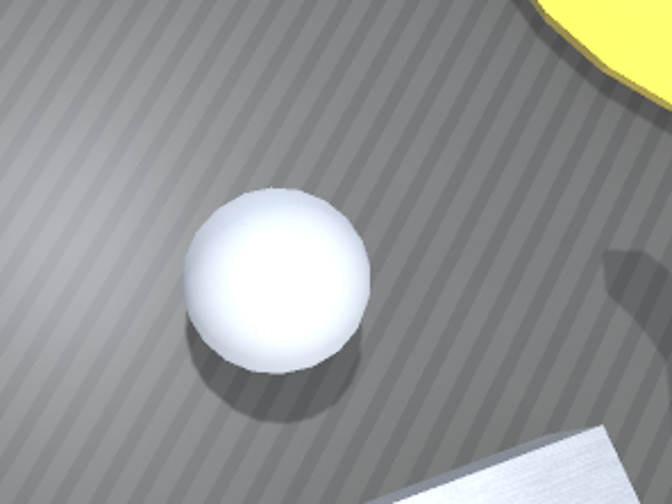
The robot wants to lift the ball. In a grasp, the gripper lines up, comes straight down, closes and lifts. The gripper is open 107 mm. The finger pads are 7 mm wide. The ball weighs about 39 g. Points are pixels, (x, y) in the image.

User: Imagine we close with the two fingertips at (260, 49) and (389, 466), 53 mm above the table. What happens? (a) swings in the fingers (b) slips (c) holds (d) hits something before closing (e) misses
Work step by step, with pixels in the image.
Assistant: Way in: clear.
Between the pads: nothing. They close 4 mm short of it.
Answer: e
